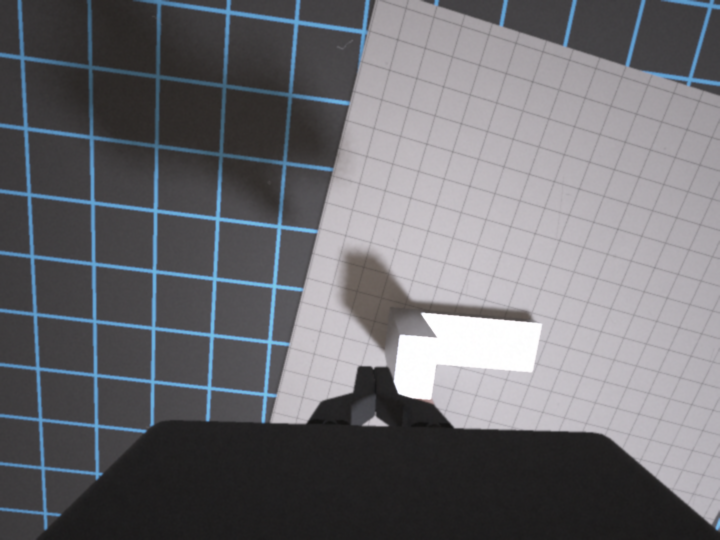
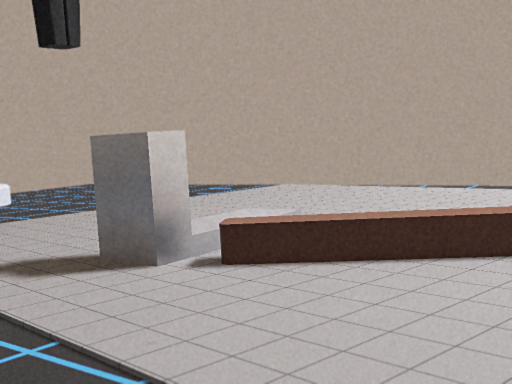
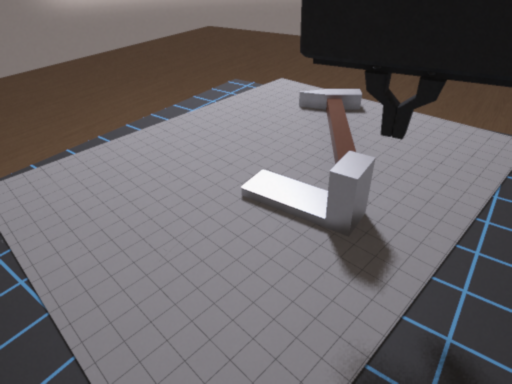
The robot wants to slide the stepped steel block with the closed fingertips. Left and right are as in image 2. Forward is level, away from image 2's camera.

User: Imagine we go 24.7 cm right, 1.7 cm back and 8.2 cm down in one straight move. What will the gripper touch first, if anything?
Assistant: Nothing
